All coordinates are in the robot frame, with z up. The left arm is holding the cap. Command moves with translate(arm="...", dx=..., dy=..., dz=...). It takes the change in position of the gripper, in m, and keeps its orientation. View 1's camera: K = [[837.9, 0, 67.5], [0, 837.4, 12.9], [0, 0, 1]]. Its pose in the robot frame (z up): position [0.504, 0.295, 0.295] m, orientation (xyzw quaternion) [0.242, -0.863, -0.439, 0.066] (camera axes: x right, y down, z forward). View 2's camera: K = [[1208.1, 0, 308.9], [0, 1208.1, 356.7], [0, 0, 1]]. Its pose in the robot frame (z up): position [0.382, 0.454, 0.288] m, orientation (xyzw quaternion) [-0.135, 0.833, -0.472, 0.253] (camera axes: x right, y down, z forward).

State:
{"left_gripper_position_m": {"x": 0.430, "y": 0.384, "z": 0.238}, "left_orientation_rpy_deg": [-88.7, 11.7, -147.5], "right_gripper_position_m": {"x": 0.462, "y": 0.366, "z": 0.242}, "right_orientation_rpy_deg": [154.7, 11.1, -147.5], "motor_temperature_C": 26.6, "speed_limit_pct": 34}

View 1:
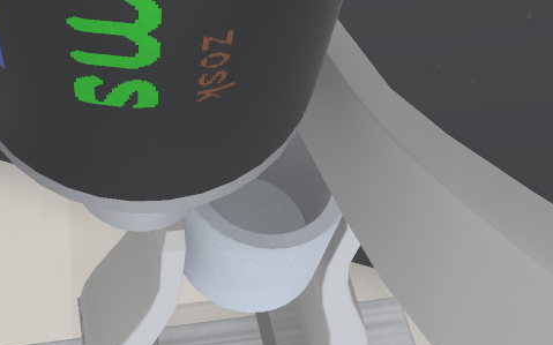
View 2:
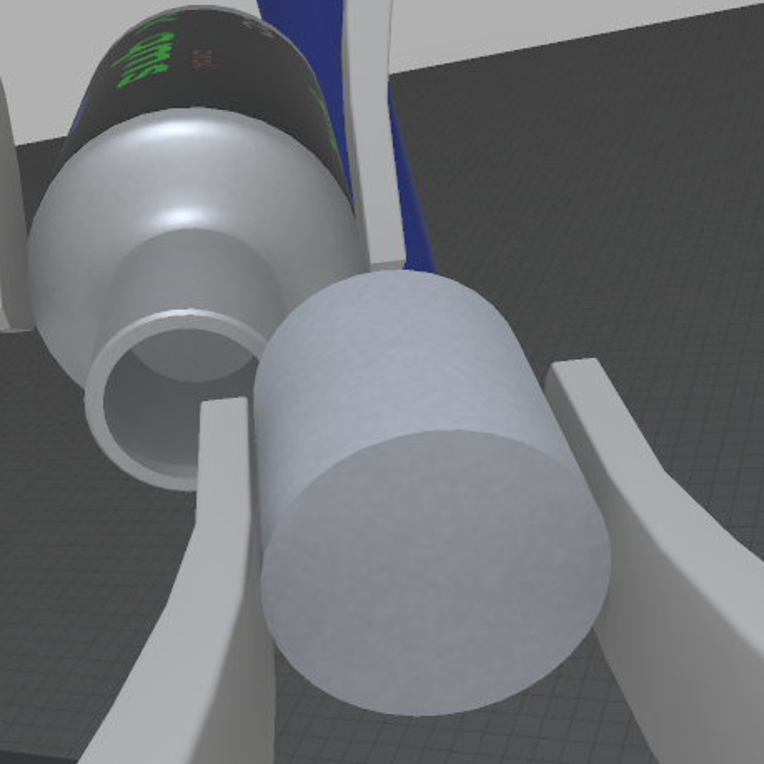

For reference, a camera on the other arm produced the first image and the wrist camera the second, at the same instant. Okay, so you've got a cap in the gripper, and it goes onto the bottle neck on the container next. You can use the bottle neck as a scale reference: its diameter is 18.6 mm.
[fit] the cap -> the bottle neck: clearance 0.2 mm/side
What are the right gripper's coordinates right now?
{"x": 0.462, "y": 0.366, "z": 0.242}

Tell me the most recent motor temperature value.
26.6 C

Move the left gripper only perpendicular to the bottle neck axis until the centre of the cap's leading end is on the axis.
translate(arm="left", dx=0.015, dy=0.009, dz=0.003)

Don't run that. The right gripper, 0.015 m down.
translate(arm="right", dx=0.000, dy=0.000, dz=-0.015)
